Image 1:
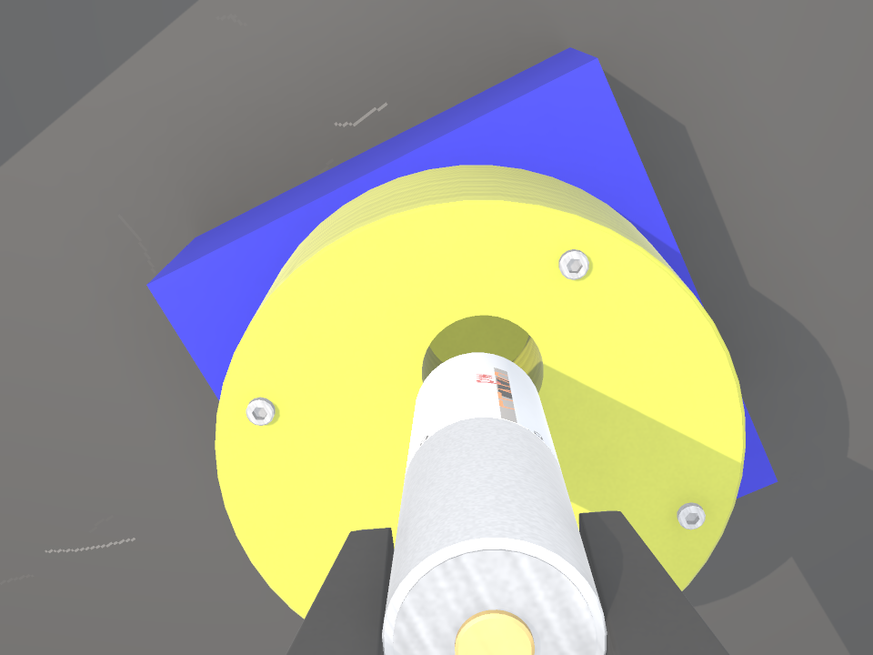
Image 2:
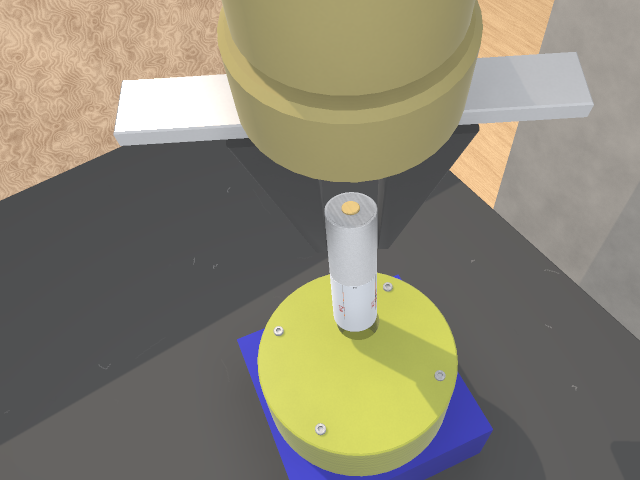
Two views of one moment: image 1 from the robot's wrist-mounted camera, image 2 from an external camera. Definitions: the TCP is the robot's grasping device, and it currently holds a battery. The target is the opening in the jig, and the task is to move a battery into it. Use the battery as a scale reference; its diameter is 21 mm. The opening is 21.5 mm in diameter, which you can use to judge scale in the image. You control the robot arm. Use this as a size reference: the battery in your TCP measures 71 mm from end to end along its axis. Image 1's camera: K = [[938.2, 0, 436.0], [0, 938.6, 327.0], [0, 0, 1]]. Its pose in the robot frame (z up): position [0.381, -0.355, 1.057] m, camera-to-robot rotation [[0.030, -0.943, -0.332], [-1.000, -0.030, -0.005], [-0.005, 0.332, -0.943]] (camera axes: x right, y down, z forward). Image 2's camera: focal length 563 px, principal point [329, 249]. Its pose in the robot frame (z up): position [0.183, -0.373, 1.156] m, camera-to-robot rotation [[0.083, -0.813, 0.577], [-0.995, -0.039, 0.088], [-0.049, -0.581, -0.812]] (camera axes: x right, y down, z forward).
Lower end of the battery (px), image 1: [477, 413]
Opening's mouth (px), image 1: [482, 372]
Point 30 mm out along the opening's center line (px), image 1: [491, 450]
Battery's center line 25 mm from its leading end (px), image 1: [481, 468]
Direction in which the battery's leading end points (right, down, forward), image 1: [0.02, -0.22, 0.98]
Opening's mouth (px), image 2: [358, 320]
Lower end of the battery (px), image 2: [355, 314]
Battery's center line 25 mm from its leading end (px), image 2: [353, 281]
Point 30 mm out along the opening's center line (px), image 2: [357, 289]
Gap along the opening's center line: 11.4 mm
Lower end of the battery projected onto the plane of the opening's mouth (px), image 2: [355, 325]
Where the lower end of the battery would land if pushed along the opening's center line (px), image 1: [475, 386]

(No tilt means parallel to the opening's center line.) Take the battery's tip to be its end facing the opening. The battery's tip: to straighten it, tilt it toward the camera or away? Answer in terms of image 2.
Away, by 7°.

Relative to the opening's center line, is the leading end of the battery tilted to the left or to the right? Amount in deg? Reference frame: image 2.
Right, 1°

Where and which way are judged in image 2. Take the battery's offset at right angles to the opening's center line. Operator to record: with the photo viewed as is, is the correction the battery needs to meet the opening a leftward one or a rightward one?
Rightward

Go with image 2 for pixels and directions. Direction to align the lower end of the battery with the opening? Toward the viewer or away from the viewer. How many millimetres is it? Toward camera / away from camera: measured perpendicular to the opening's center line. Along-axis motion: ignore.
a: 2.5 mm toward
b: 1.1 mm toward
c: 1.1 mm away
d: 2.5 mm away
d

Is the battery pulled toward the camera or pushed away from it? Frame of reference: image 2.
pulled

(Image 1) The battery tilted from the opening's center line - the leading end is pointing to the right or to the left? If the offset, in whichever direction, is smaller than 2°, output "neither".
neither

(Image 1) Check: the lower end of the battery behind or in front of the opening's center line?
Behind

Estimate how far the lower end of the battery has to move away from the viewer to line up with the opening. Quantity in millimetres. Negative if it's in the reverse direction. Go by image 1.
-2.4
